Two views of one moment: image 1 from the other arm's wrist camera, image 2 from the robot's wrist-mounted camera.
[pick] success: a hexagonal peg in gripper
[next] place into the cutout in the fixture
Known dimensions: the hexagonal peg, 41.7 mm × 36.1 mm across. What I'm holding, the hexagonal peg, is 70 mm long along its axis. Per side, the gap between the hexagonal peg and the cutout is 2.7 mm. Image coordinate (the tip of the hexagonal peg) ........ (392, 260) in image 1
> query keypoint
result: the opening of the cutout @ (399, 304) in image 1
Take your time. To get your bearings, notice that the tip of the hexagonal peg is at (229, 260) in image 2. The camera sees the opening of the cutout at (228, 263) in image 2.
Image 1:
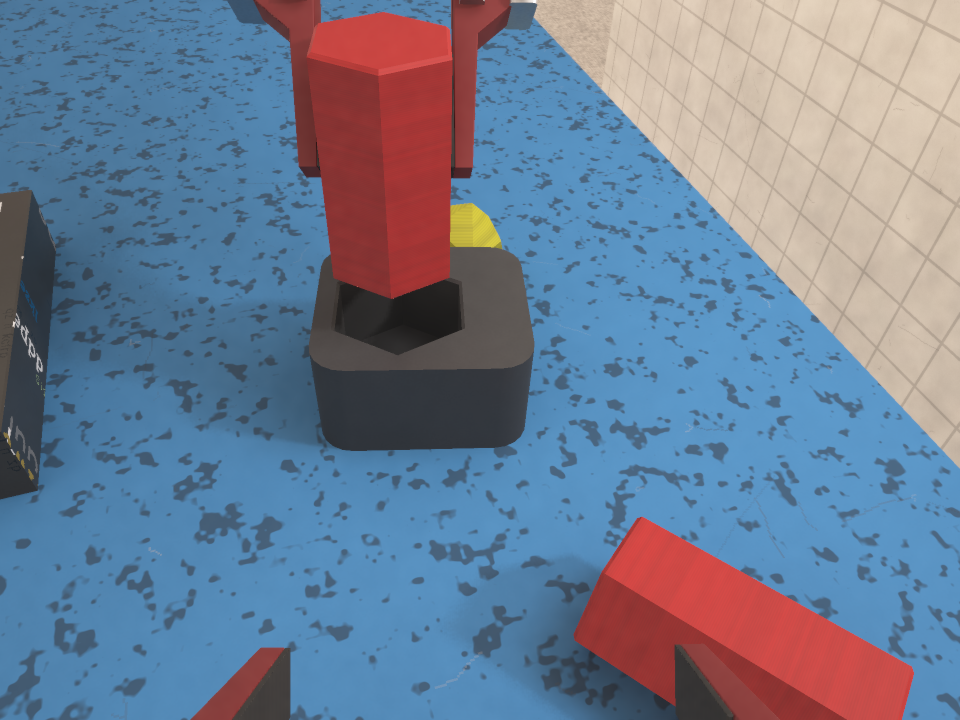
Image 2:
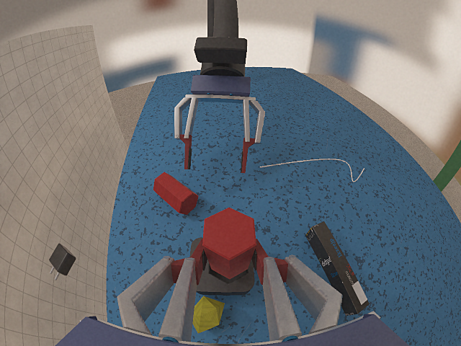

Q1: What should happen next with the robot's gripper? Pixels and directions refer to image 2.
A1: It's lined up and straight, so push it straight in.
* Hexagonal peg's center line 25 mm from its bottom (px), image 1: (389, 193)
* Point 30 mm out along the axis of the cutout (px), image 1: (395, 229)
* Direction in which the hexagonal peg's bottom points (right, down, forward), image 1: [-0.05, 0.72, 0.69]
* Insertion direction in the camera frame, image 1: [-0.05, 0.72, 0.69]
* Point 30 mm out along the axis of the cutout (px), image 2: (228, 254)
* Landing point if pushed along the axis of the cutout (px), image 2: (229, 264)
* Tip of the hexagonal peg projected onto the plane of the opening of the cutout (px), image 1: (395, 301)
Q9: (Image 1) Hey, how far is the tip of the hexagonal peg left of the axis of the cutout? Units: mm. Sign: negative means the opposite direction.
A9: 1.3
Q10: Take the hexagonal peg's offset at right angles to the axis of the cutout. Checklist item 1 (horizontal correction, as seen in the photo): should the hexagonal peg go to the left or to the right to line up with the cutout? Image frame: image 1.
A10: Right
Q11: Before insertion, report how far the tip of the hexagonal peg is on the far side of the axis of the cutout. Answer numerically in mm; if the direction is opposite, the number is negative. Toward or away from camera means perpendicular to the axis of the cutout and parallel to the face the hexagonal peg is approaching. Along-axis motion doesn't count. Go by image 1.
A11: 1.7
